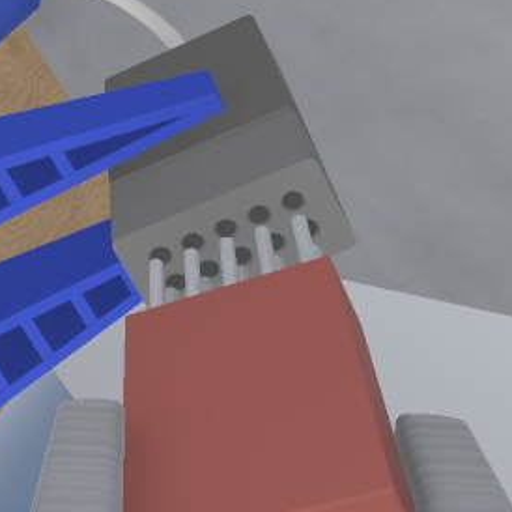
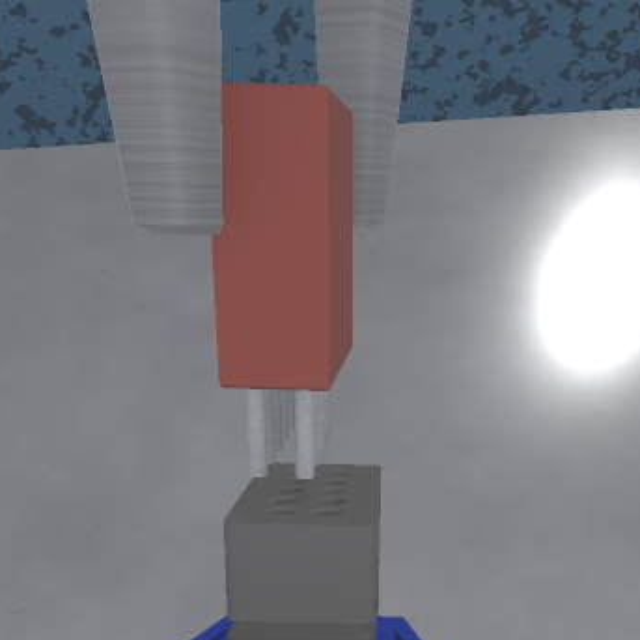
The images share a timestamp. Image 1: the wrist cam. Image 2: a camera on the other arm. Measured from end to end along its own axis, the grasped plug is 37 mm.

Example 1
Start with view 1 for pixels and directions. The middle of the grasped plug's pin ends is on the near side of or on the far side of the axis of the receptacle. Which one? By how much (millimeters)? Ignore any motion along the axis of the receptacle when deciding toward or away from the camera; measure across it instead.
Near side, 2 mm
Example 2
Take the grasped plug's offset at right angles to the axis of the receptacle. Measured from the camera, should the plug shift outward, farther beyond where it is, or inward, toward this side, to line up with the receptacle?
Outward
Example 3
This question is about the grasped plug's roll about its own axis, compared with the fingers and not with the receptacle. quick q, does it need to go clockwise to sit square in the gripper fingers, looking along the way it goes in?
yes
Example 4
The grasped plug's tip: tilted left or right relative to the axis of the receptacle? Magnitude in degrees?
Right, 4°
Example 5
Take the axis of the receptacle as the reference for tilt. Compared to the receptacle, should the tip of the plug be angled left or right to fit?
Left.
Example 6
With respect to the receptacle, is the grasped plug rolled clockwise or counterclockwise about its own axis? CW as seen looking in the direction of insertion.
Clockwise
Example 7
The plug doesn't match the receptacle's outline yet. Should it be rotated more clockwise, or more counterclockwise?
It should be rotated more counterclockwise.
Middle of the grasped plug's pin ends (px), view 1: (233, 257)
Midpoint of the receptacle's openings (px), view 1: (233, 243)
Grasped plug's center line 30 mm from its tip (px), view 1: (264, 486)
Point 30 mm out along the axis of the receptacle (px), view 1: (283, 448)
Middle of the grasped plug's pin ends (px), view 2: (295, 450)
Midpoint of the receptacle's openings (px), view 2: (312, 490)
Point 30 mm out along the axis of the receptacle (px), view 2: (311, 222)
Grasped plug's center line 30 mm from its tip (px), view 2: (289, 173)
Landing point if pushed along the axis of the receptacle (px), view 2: (295, 489)
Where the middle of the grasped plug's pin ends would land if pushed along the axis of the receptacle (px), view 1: (227, 232)
